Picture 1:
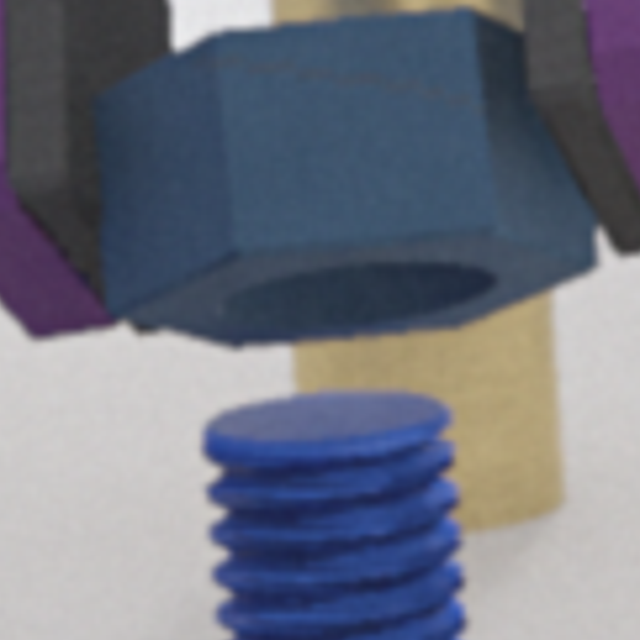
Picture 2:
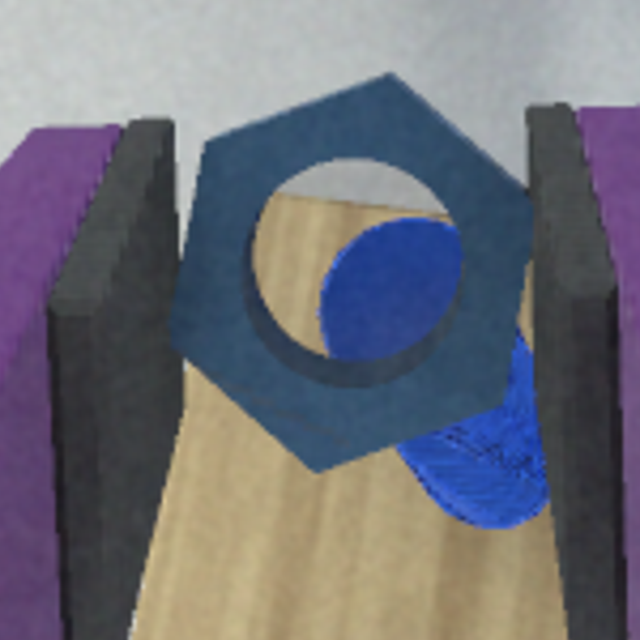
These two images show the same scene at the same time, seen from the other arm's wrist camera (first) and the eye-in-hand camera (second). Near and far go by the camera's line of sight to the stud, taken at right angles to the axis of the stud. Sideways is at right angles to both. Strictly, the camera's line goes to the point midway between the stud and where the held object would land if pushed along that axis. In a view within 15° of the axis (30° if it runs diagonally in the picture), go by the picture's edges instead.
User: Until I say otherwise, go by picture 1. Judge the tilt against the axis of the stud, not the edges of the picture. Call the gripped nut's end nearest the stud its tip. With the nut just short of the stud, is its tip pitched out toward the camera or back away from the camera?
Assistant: Out toward the camera

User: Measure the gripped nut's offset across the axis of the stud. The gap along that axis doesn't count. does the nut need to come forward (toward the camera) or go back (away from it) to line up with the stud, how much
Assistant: back, 2.0 mm

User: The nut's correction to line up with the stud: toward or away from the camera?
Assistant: Away

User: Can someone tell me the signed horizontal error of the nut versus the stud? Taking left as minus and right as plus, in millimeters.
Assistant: +1.5 mm

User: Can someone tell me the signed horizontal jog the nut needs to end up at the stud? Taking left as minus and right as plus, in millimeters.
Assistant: -1.5 mm

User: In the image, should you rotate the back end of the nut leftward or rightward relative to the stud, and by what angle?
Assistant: Rightward, 2°

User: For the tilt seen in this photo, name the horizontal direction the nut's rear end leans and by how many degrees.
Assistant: Left, 2°
